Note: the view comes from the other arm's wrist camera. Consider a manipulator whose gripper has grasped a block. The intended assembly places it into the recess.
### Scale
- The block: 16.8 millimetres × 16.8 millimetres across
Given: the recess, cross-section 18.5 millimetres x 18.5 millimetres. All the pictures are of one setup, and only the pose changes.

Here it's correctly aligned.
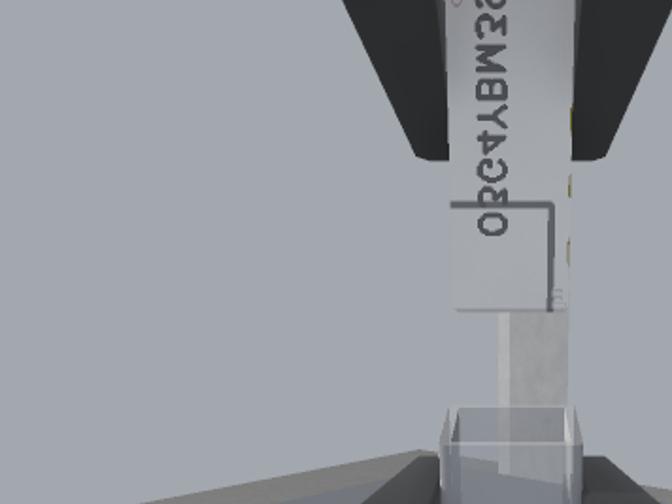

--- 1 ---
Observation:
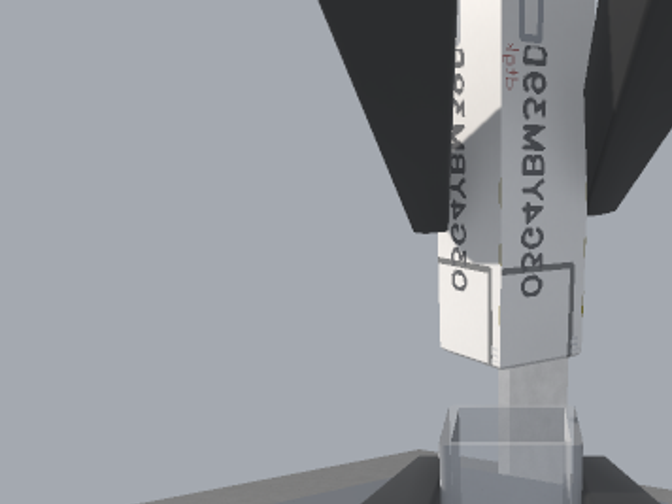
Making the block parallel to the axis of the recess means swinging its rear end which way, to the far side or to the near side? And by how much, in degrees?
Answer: 1 degree to the far side
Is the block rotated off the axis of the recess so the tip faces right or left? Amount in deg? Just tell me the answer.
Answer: 1 degree left
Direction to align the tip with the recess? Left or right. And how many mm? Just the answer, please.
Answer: 0 mm
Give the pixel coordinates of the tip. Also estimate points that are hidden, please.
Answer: (510, 353)
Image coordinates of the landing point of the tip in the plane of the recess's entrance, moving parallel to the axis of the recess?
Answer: (510, 412)

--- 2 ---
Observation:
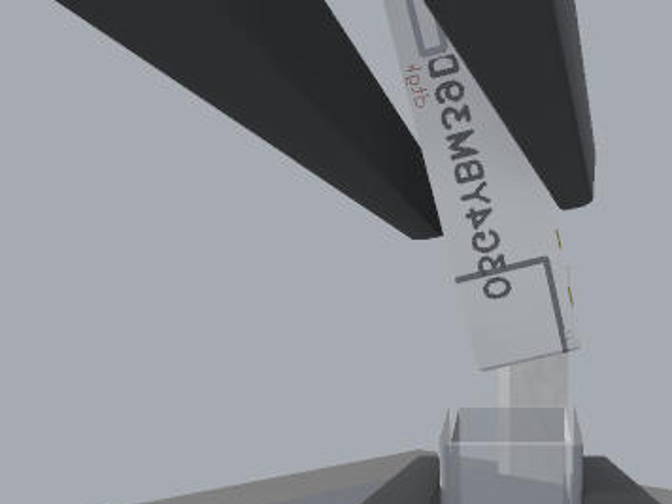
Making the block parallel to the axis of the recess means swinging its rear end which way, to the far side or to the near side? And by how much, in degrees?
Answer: 1 degree to the far side
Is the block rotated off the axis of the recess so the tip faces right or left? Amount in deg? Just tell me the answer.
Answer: 13 degrees right
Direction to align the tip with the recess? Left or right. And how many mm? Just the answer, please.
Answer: 3 mm left
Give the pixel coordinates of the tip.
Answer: (529, 349)
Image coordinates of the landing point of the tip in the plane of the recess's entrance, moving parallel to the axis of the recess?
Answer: (529, 410)

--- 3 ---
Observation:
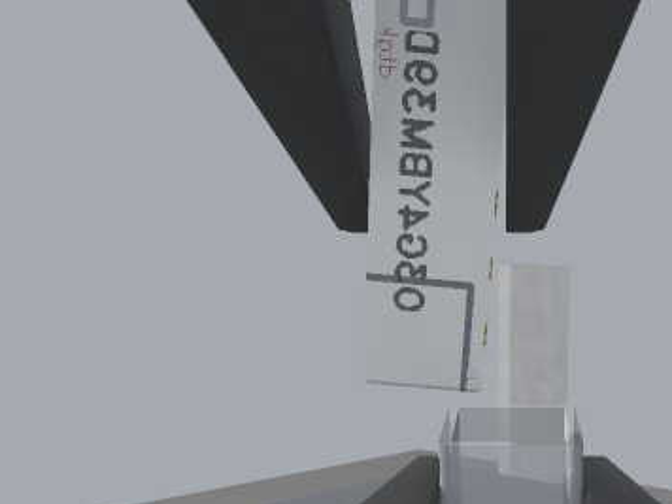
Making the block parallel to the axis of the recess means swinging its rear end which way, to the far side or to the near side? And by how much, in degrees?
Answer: 0 degrees
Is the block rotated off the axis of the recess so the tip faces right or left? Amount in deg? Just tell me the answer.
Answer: 5 degrees left
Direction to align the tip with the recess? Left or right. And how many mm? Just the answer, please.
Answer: 13 mm right
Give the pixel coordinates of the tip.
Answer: (427, 374)
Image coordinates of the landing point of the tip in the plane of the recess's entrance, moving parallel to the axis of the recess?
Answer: (429, 437)

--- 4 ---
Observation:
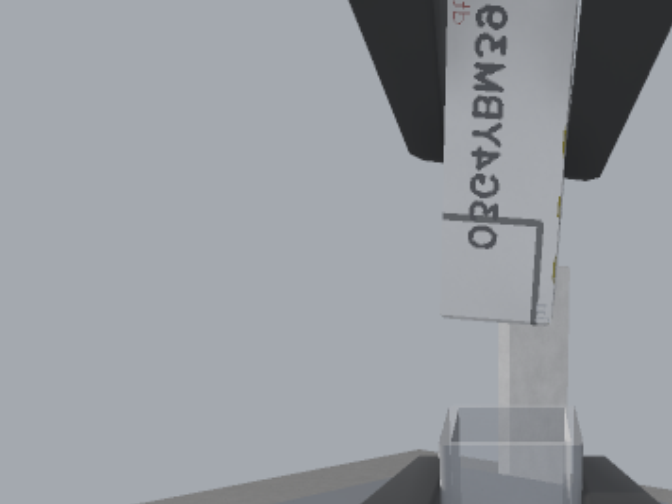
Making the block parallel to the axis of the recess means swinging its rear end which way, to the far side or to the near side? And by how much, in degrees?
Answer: 4 degrees to the far side
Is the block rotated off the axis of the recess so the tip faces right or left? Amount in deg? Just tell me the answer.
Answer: 3 degrees left
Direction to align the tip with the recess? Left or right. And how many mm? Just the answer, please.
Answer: 2 mm right
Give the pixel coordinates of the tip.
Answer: (500, 310)
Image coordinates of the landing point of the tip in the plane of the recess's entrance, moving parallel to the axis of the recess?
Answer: (501, 417)

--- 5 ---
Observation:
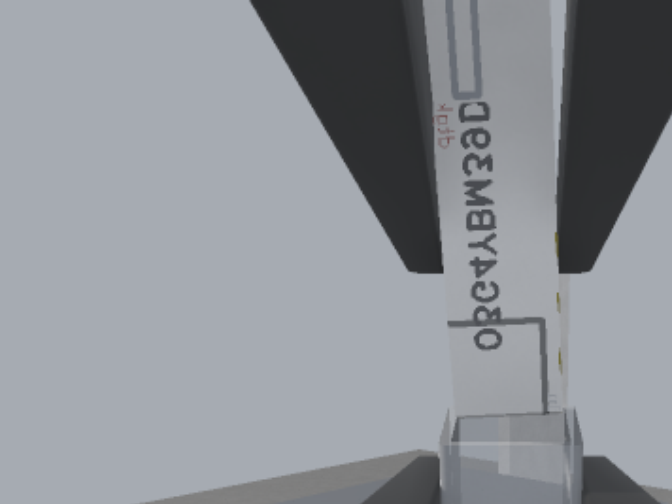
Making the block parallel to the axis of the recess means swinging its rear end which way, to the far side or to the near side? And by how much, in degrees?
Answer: 1 degree to the far side
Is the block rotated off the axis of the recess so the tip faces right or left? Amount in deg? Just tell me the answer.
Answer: 3 degrees right
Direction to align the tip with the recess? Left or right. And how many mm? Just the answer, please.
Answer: 0 mm
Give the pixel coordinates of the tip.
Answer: (509, 402)
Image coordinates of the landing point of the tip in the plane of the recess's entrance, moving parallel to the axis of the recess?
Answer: (509, 419)

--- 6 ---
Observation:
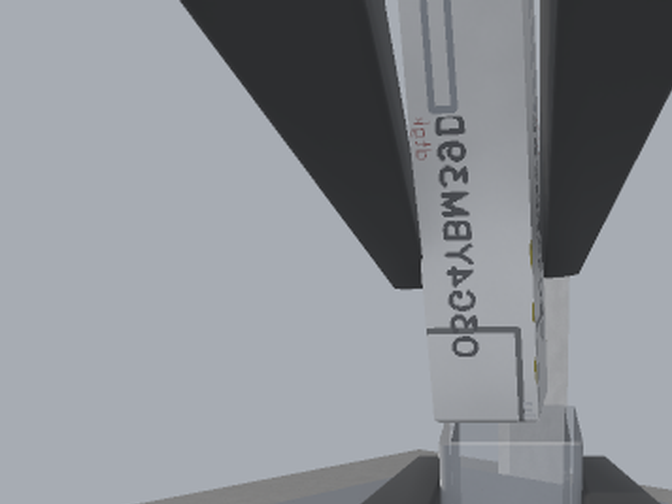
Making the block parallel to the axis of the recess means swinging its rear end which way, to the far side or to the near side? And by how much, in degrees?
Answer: 1 degree to the far side
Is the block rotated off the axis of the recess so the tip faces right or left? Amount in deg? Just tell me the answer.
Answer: 3 degrees right
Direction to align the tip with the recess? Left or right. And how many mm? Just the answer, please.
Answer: 3 mm right
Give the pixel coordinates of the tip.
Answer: (493, 408)
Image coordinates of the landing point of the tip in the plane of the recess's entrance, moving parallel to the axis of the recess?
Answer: (494, 415)

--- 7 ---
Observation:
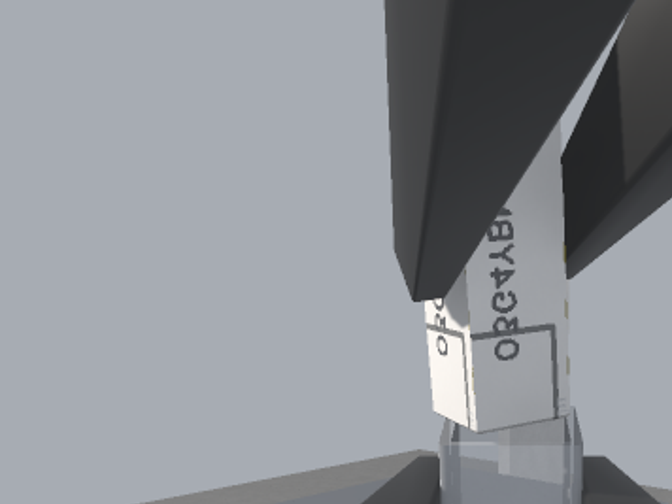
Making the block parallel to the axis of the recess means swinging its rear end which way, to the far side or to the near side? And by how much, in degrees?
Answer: 2 degrees to the near side
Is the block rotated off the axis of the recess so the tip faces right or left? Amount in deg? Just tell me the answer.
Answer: 3 degrees right
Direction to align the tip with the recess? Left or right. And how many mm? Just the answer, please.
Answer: 2 mm right
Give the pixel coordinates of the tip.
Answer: (500, 416)
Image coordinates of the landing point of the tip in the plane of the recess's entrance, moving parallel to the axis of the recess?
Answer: (500, 420)
